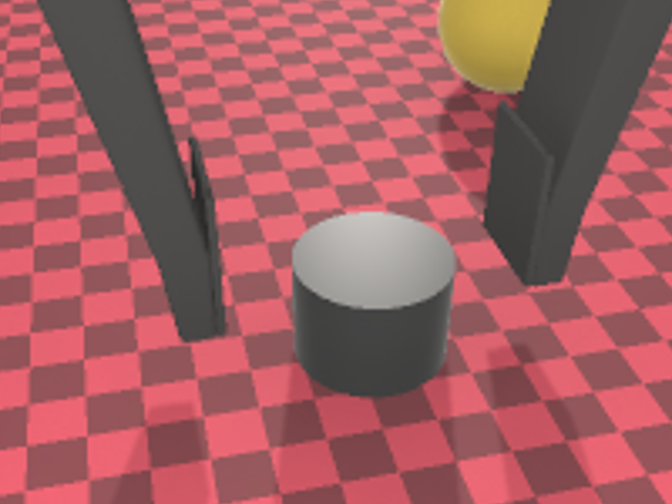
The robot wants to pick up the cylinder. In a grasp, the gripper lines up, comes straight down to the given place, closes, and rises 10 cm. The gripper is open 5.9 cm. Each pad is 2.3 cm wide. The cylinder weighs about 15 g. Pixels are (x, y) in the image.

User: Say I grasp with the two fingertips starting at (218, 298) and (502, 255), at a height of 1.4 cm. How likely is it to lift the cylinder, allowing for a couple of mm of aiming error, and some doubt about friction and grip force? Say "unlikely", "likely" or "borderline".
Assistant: likely
